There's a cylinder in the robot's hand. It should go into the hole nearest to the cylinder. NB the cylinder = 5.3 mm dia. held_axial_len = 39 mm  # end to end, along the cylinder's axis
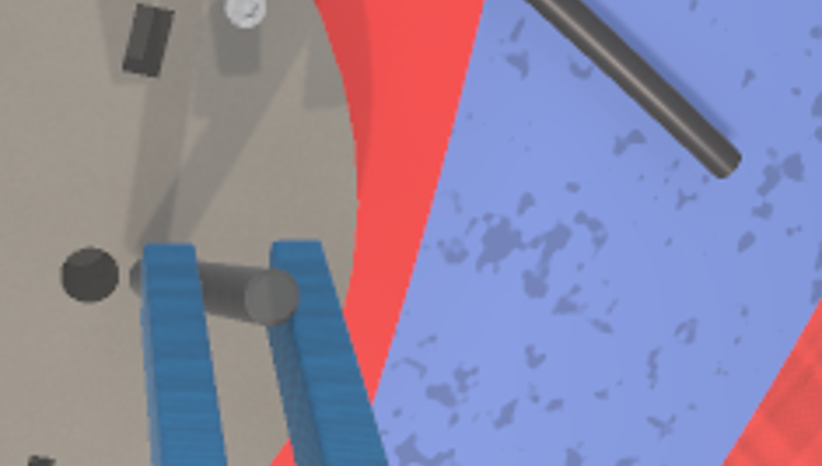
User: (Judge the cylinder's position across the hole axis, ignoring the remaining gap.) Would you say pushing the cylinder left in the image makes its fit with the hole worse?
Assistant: No

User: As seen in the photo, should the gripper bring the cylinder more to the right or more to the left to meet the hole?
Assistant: It should bring it more to the left.

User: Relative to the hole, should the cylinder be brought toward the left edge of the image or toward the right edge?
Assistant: It should be brought toward the left edge.

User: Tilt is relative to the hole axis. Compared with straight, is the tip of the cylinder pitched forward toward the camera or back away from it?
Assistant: The tip is pitched back away from the camera.

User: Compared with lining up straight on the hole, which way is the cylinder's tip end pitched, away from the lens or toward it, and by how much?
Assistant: Away from the lens, 12°

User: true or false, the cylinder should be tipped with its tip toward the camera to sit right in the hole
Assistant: true

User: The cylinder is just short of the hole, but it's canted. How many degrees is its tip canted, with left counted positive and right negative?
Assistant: +14°
